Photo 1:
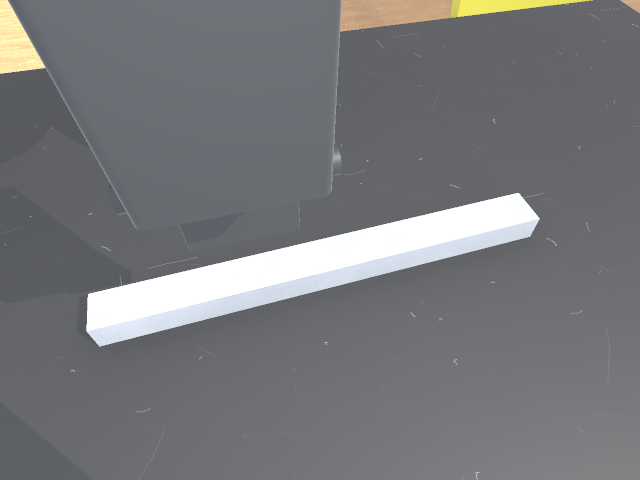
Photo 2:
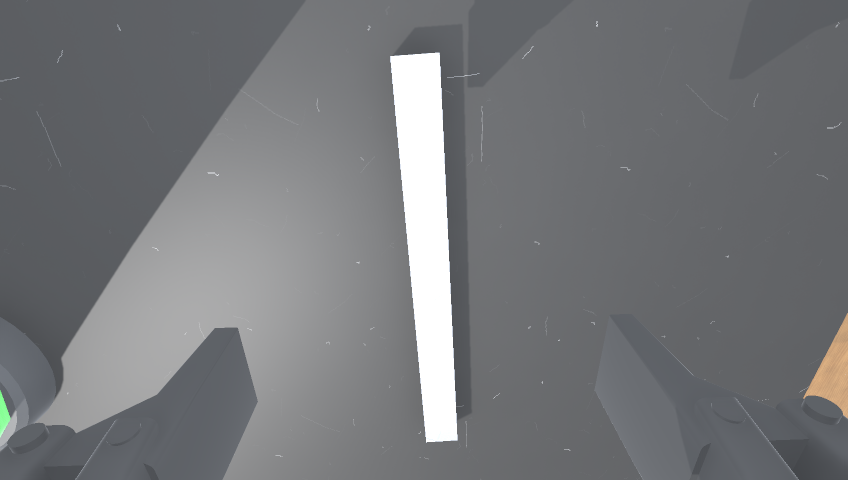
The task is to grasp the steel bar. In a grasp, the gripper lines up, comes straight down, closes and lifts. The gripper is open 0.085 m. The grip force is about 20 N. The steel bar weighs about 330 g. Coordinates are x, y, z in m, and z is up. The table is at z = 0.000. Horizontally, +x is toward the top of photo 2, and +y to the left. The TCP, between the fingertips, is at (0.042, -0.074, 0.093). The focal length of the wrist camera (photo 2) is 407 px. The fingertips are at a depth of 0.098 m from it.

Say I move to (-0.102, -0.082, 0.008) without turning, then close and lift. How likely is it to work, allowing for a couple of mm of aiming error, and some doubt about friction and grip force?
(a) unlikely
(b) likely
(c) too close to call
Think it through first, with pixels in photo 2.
Open fingertips: (362, 455) and (508, 449)
Their height above the table: 0.008 m
Way in: clear.
Between the pads: nothing. They close 0.003 m to the side of it.
Answer: a

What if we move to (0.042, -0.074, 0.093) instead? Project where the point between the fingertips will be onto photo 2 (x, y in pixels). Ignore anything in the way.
(425, 362)

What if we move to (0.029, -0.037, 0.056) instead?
(311, 317)

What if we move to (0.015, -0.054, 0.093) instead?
(350, 440)
